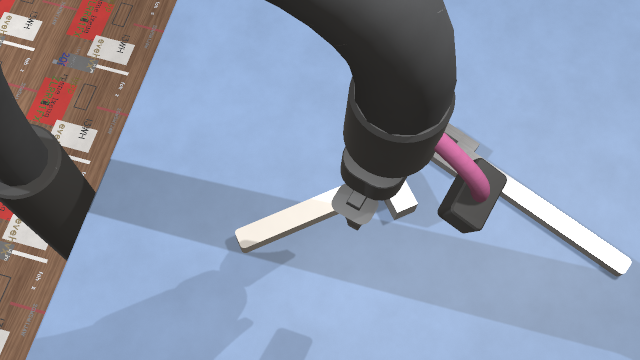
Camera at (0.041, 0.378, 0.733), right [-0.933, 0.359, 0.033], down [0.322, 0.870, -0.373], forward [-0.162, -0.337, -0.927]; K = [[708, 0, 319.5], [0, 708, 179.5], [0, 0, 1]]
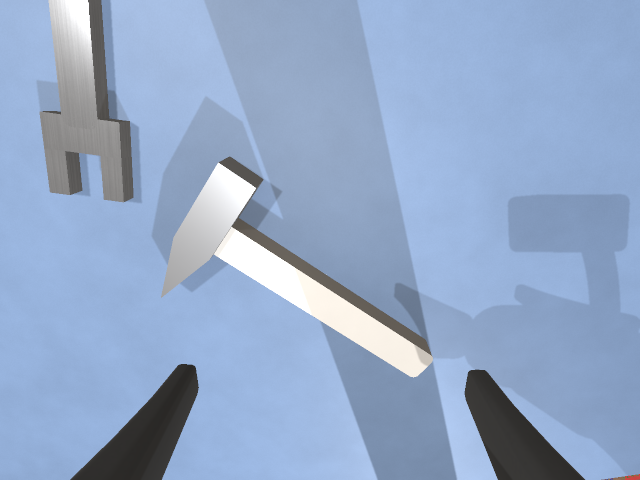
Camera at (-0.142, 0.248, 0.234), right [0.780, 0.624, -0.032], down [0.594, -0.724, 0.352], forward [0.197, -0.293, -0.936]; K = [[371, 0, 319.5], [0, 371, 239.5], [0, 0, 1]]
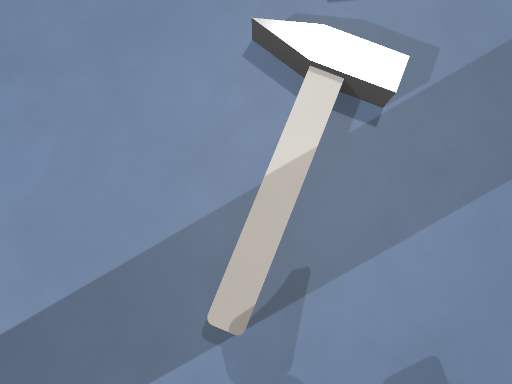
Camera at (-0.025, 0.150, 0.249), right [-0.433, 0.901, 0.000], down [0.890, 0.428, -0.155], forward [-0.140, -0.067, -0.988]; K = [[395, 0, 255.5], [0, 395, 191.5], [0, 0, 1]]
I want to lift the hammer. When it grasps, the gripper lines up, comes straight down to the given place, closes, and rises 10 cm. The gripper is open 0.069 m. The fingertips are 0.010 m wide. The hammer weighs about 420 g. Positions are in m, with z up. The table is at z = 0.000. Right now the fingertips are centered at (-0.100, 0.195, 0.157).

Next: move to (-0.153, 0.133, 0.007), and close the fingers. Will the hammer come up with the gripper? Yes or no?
No

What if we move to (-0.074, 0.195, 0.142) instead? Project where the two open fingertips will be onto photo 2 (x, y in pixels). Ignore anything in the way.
(285, 386) and (508, 391)
